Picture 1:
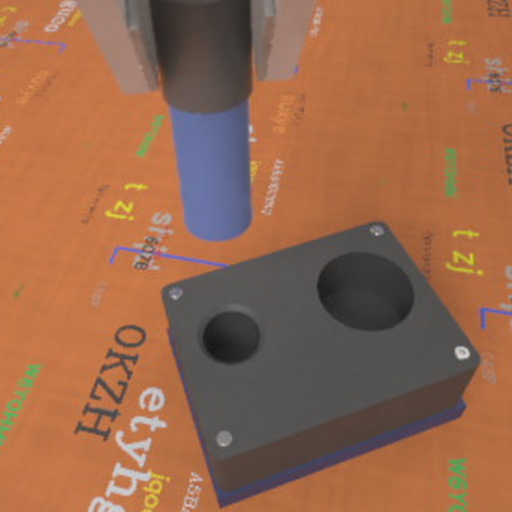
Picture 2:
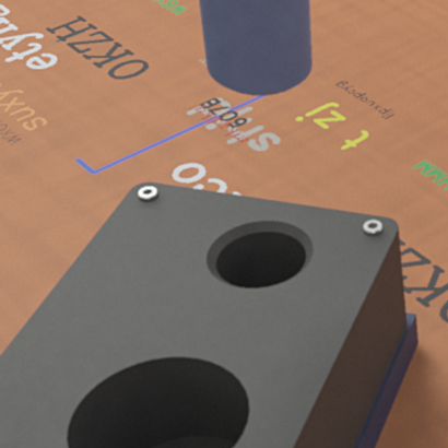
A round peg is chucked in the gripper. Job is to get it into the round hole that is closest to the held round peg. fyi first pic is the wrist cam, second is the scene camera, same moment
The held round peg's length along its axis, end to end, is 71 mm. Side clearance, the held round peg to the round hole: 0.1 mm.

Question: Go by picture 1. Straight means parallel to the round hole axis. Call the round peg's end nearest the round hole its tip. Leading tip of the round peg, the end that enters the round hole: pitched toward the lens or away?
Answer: Toward the lens

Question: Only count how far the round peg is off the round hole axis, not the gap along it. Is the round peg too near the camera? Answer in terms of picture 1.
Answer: No

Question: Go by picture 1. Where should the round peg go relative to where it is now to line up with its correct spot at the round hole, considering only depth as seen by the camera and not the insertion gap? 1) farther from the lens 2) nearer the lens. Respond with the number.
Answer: 2

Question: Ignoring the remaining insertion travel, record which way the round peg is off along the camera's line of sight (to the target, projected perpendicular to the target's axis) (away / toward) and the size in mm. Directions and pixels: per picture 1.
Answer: Away, 8.7 mm
